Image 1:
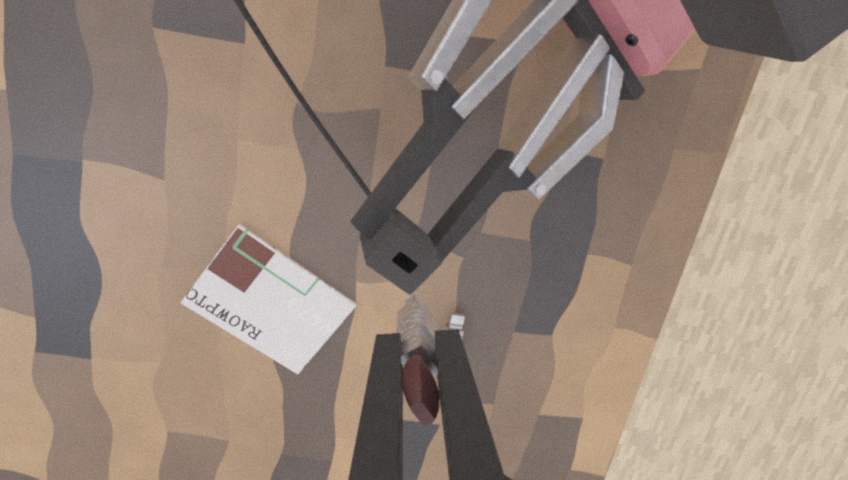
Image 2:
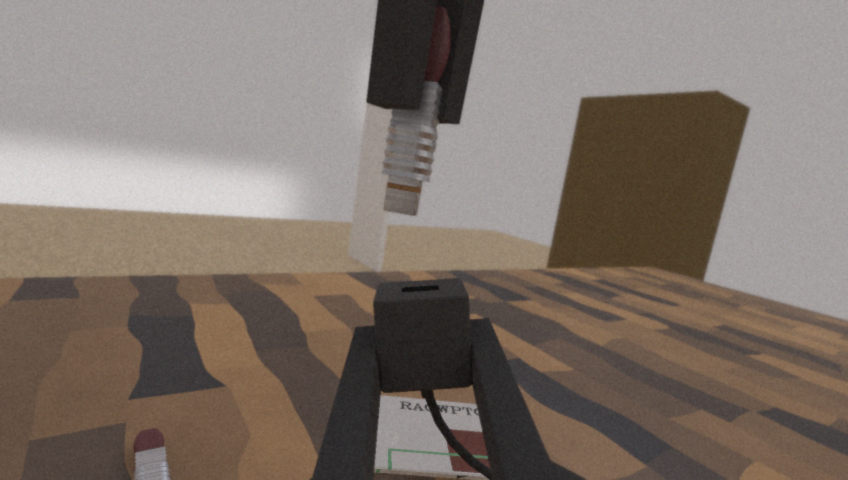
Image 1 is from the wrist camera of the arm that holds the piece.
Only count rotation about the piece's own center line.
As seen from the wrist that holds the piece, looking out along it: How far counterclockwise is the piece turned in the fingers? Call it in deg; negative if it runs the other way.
28.9
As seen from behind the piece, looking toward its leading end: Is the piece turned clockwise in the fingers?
no
